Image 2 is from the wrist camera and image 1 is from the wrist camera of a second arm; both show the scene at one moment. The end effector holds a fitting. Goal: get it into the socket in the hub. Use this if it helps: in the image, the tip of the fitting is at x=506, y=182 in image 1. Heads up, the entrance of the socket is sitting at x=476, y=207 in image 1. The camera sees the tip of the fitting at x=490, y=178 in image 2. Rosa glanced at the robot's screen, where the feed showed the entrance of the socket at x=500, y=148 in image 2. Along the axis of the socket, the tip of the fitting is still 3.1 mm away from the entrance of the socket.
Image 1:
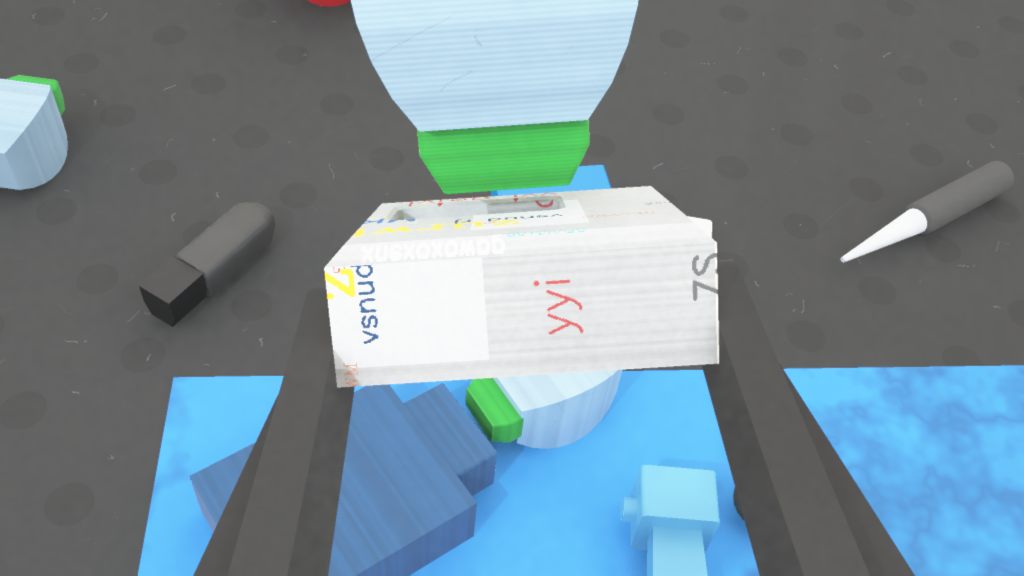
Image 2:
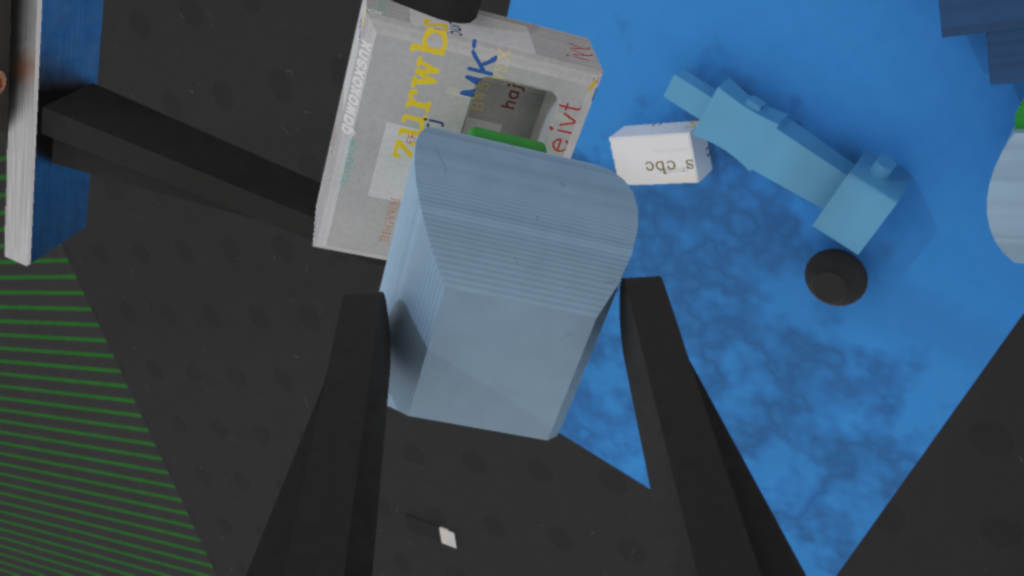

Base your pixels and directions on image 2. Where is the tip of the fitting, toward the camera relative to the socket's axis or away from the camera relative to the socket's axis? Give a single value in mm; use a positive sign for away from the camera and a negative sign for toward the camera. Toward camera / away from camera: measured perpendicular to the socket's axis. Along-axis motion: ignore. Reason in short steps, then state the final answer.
Image 2: tip at x=490, y=178, socket at x=500, y=148
Image 1: tip at x=506, y=182, socket at x=476, y=207
Let g be the gap along the axis, d the offset away from image 2's camera, and s the offset to the right in image 2
s ≈ -2.6 mm
In image 2 it looks 4.5 mm out along the axis: 0.48 g + 0.88 d + 0.01 s = 4.5
In image 1 it looks 3.0 mm out along the axis: 0.99 g + 0.06 d + 0.12 s = 3.0
Solving: g = 3.1 mm, d = 3.4 mm
Answer: 3.4
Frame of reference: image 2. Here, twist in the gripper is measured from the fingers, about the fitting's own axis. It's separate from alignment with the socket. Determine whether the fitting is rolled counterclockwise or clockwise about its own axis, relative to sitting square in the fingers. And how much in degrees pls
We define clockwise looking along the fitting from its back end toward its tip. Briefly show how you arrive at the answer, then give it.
Across its tip, its midline runs from x=462, y=172 to x=518, y=185
Square in the fingers, that would run from x=461, y=180 to x=519, y=177
So it's rolled about 18° clockwise
Answer: Clockwise, 18°
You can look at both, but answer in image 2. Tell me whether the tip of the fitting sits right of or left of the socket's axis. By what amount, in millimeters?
Left, 2.6 mm
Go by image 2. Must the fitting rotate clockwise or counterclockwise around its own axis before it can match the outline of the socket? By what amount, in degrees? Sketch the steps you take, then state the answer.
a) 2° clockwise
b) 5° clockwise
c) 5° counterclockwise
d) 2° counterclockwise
Across its tip, its midline runs from x=462, y=172 to x=518, y=185
Matched to the socket, that would run from x=462, y=171 to x=518, y=185
So it's rolled about 2° counterclockwise
Answer: a
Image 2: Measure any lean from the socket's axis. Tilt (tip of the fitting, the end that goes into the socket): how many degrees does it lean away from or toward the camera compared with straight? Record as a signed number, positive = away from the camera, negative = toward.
2°
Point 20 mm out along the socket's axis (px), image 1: x=465, y=56
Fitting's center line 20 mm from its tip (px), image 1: x=496, y=29
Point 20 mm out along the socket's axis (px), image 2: x=514, y=211
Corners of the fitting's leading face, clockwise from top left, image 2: x=474, y=127, x=532, y=141, x=505, y=226, x=450, y=214
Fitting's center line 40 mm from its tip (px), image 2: x=497, y=324
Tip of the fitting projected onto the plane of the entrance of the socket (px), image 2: x=488, y=169
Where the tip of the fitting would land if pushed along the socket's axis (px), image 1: x=507, y=206
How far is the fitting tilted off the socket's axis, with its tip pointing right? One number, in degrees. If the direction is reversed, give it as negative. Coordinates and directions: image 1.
0
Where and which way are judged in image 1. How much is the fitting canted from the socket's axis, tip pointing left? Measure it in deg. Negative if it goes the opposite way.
0
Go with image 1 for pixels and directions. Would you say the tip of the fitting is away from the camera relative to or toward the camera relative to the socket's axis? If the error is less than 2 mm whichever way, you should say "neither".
neither
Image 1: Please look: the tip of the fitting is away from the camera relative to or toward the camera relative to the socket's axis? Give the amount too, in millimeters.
Toward, 0.9 mm
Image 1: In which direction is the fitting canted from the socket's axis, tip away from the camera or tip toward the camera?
Away
